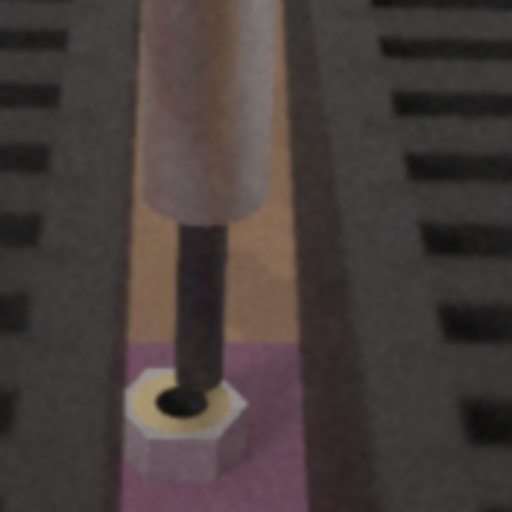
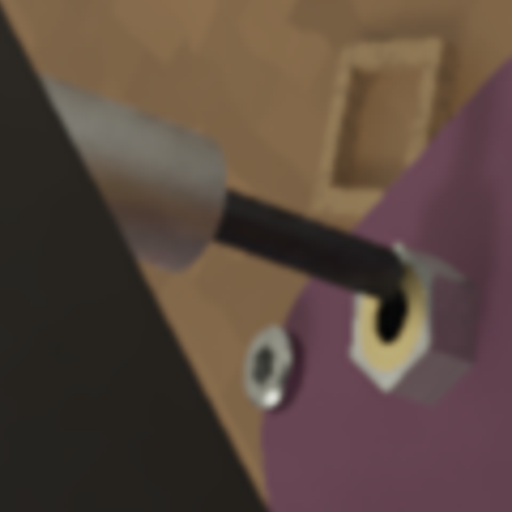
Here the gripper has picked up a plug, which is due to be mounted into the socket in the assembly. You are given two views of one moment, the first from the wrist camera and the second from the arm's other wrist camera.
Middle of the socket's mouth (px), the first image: [181, 402]
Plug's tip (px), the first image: [198, 383]
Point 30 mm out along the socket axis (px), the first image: [190, 69]
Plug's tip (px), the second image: [393, 277]
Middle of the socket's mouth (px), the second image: [391, 315]
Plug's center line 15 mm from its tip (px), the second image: [223, 215]
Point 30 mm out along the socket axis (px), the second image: [40, 189]
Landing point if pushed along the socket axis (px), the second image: [394, 278]
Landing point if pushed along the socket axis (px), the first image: [198, 385]
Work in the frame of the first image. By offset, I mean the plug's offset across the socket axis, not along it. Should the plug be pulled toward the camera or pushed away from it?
pulled
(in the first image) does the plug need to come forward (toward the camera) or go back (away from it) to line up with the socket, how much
forward, 2 mm
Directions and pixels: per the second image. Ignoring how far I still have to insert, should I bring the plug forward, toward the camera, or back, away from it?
I should bring it forward.
